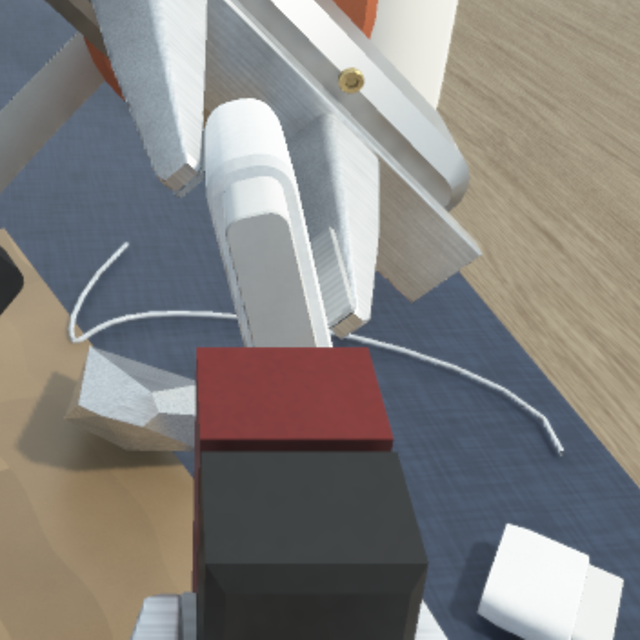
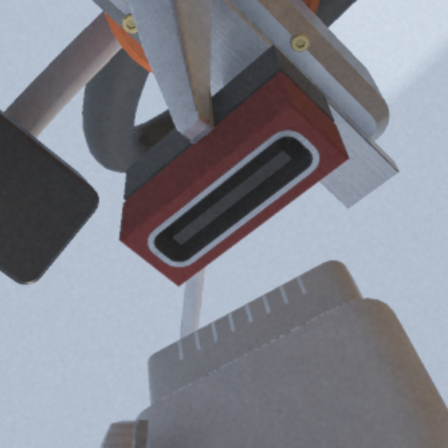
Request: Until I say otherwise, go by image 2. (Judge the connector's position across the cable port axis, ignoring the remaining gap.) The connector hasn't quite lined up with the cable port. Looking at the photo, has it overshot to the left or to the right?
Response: It has overshot to the right.
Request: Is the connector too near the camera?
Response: No
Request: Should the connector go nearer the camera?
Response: Yes
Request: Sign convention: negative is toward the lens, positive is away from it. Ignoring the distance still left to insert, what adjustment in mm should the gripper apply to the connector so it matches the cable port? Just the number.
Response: -3.9
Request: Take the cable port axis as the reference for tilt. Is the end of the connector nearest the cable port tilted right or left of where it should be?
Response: left
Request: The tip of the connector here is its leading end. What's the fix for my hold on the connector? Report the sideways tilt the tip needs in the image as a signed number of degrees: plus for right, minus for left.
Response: 5.9°
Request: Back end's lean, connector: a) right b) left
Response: a
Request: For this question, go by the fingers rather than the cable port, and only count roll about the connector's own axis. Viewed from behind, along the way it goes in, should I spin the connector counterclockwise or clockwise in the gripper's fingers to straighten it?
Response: clockwise
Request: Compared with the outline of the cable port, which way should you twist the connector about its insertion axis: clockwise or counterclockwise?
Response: Twist it counterclockwise.
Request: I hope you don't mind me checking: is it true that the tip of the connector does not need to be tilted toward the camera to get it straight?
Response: No
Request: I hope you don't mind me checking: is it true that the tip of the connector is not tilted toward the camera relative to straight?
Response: Yes
